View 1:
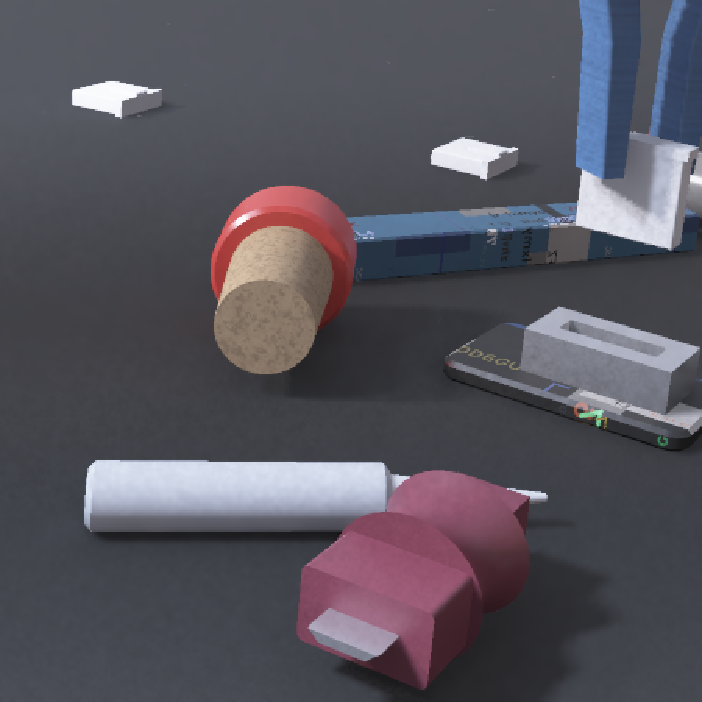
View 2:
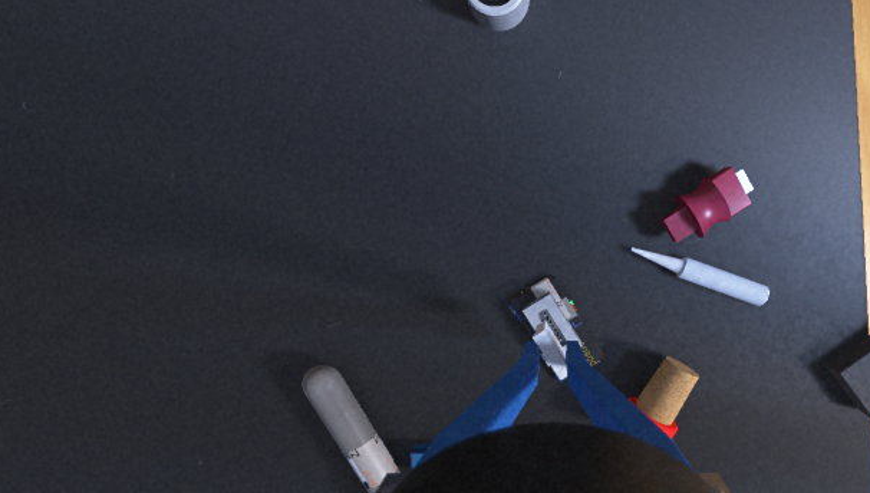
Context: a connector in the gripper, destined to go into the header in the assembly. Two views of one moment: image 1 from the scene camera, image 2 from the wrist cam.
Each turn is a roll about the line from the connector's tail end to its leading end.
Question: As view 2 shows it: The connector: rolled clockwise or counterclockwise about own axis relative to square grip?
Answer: counterclockwise
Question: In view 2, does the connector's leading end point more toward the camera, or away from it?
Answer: away
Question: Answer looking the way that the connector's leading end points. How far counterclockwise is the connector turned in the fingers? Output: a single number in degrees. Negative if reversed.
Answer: 32
